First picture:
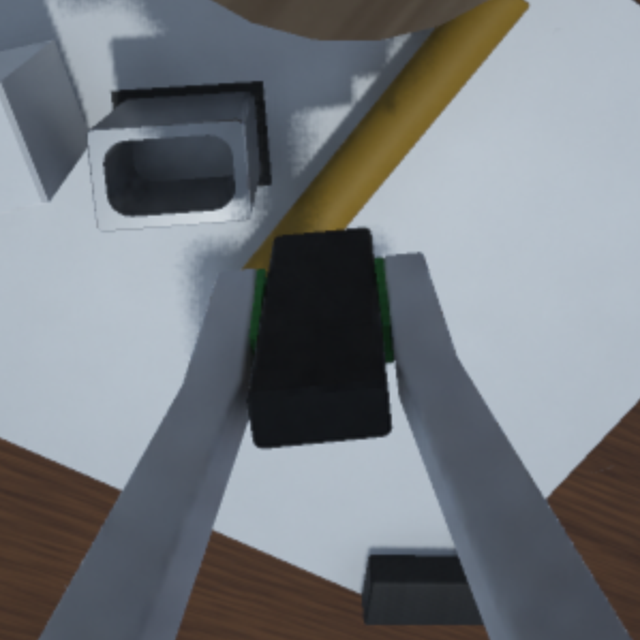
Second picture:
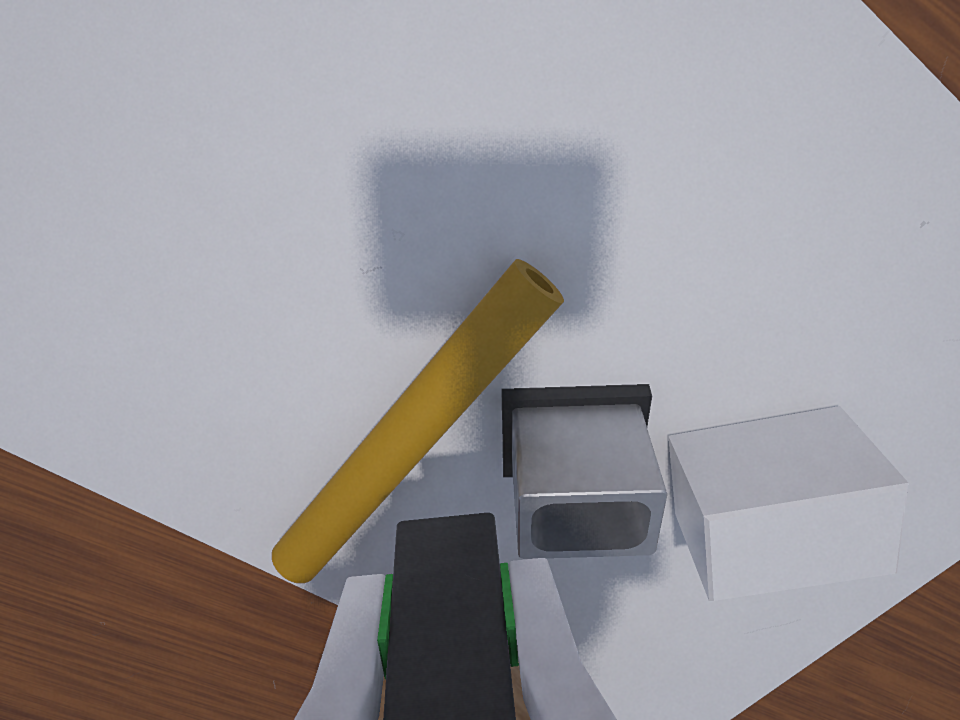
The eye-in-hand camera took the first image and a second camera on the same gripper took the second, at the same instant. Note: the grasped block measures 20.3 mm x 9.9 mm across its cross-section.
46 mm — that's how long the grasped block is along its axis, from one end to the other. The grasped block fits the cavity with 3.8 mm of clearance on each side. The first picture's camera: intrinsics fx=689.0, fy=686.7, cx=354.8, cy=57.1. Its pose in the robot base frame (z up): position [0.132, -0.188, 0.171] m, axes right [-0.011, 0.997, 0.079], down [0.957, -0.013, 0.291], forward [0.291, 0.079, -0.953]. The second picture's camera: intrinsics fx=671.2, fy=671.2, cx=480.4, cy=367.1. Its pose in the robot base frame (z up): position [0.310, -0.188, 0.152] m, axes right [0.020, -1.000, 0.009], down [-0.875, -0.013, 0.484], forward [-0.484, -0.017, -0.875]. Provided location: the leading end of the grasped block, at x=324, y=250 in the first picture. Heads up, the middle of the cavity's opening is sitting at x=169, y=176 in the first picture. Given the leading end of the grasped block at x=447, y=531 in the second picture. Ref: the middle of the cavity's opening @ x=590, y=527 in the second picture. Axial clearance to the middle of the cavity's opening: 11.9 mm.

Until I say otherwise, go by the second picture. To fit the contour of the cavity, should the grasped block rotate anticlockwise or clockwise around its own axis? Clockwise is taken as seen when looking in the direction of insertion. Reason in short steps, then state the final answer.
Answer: Across its tip, its midline runs from x=402, y=535 to x=492, y=526
Matched to the cavity, that would run from x=402, y=534 to x=492, y=528
So it's rolled about 3° anticlockwise
=> clockwise

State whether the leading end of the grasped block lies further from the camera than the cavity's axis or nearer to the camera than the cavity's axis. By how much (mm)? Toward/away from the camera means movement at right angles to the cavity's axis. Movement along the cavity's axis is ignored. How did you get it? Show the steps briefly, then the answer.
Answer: The second picture: tip at x=447, y=531, cavity at x=590, y=527
The first picture: tip at x=324, y=250, cavity at x=169, y=176
Let g be the gap along the axis, d the offset away from the second picture's camera, and s the offset to the right in the second picture
s ≈ -31.6 mm
In the second picture it looks -3.4 mm out along the axis: 0.78 g + 0.62 d + 0.08 s = -3.4
In the first picture it looks -1.7 mm out along the axis: 0.36 g - 0.73 d + 0.58 s = -1.7
Solving: g = 12.2 mm, d = -16.8 mm
=> 16.8 mm nearer

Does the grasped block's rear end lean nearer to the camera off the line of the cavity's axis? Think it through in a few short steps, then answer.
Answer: If it were straight, the grasped block would be seen about 51° from end-on
It's seen about 45° from end-on
Its rear end leans 51 - 45 = 6° nearer to the camera, so its tip points further from the camera
=> yes

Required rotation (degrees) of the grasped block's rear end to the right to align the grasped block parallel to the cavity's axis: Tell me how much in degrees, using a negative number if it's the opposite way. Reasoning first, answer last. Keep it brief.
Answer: Tip at x=447, y=531
30 mm back along its center line: x=449, y=659
If it were straight, that would be at x=442, y=669
The difference has a component of 9.0 px to the right
At about 5.78 px/mm, that's 9.0 / 5.78 = 1.6 mm
Its rear end leans asin(1.6 / 30) = 3° that way, so its tip points to the left
=> -3
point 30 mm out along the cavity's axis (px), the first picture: x=136, y=230
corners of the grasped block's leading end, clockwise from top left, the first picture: x=276, y=237, x=367, y=228, x=371, y=264, x=281, y=273
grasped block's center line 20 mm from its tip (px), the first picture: x=322, y=308
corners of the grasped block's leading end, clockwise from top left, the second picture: x=399, y=521, x=490, y=512, x=493, y=541, x=405, y=549
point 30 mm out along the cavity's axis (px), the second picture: x=611, y=646
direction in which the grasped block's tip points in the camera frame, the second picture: [-0.06, -0.52, 0.85]
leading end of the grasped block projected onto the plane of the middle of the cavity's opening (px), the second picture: x=448, y=488
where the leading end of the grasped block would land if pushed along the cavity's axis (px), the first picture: x=322, y=228

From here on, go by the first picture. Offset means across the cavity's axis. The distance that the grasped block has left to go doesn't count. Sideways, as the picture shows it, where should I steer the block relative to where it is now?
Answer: Further left

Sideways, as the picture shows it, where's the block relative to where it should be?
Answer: Too far right
